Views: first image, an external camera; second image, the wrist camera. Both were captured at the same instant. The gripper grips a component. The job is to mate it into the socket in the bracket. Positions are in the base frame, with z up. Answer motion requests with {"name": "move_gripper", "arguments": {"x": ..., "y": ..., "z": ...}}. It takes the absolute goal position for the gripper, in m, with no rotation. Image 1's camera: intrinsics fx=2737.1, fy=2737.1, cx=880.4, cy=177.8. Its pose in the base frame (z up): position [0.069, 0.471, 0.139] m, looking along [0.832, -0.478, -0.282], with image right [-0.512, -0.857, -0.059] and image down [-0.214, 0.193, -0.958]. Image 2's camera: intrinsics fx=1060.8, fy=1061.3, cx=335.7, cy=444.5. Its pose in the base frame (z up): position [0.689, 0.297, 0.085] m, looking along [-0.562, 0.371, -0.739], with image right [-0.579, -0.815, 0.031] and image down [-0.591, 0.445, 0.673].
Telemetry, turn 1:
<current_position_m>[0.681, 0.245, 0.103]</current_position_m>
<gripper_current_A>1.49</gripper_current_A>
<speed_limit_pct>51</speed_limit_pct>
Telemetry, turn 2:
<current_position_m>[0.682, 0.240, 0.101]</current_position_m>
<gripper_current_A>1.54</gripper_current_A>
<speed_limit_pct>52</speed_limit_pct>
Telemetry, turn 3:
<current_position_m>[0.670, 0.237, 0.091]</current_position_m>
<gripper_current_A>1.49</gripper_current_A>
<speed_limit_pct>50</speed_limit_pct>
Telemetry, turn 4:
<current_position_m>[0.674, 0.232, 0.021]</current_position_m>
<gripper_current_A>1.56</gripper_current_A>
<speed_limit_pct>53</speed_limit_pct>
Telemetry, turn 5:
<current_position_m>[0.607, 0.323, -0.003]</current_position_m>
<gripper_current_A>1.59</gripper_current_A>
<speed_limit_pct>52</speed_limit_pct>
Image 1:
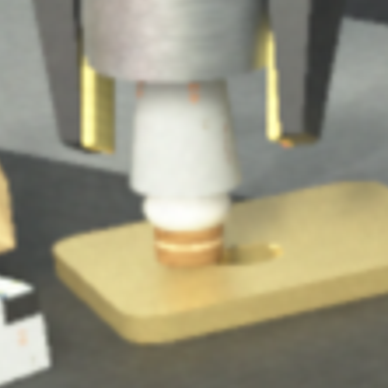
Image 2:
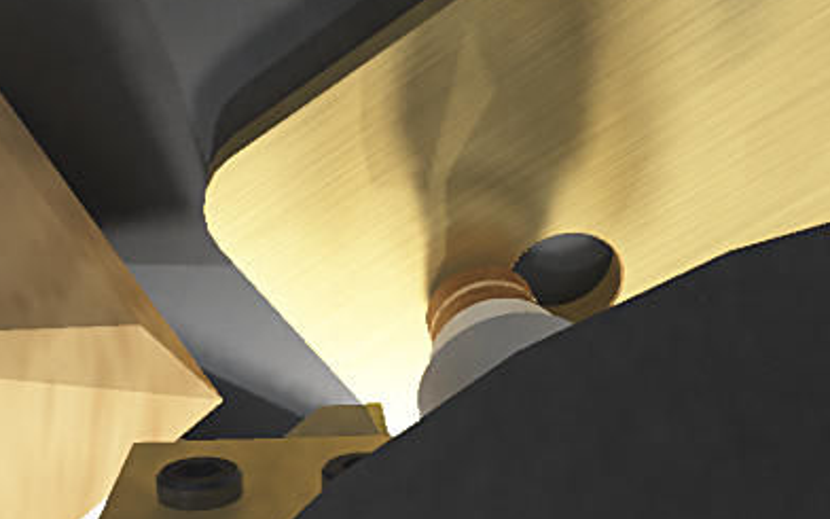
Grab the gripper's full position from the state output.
[0.607, 0.323, -0.003]
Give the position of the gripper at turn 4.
[0.674, 0.232, 0.021]
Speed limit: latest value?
52%
